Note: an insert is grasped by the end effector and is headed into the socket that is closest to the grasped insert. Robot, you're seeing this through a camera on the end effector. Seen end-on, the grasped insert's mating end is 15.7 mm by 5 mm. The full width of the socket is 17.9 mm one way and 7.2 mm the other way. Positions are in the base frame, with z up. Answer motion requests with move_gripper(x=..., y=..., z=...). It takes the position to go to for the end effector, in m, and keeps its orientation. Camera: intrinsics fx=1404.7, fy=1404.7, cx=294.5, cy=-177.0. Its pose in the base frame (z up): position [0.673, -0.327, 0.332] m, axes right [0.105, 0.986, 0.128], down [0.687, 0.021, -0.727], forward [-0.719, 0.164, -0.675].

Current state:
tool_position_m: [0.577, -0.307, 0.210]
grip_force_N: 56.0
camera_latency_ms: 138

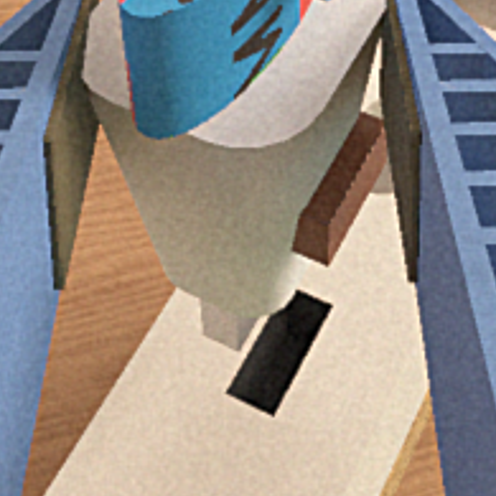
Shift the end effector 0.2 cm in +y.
move_gripper(x=0.577, y=-0.305, z=0.210)

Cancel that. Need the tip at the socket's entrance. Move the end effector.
move_gripper(x=0.578, y=-0.302, z=0.197)
